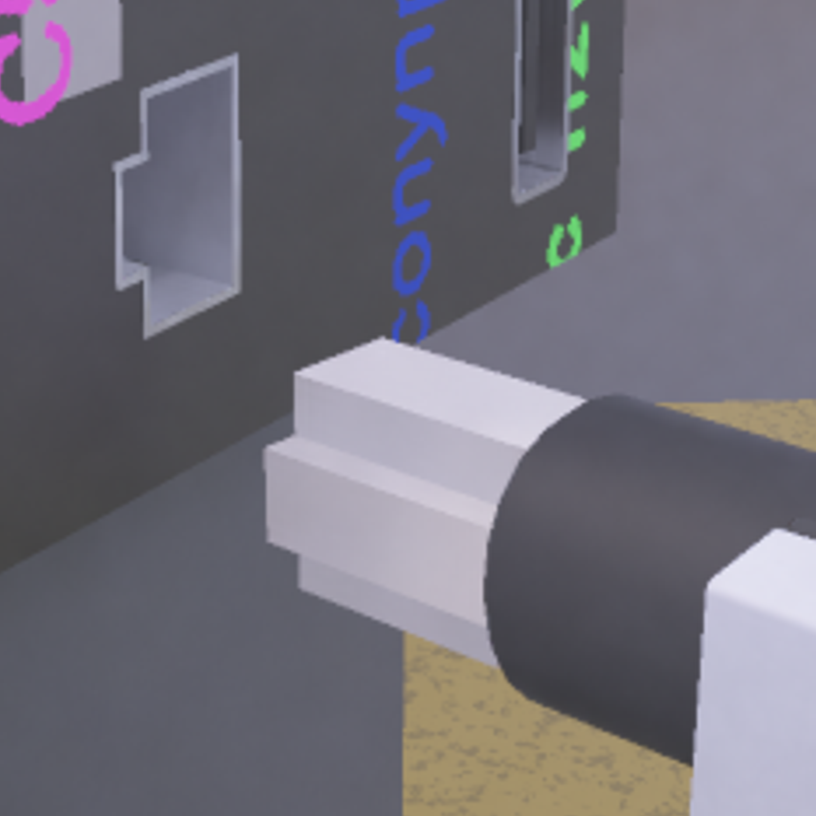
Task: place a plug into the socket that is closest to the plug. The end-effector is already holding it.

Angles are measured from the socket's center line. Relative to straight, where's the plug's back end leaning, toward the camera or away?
It's leaning toward the camera.

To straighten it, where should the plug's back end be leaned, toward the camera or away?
It should be leaned away from the camera.

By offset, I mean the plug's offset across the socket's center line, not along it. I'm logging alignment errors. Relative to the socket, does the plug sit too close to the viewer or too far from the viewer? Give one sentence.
It sits too far from the viewer.

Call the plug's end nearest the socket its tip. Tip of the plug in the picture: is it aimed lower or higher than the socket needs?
higher

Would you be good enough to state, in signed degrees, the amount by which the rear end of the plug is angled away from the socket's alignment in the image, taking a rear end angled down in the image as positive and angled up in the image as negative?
+2°

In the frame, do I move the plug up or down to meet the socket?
up
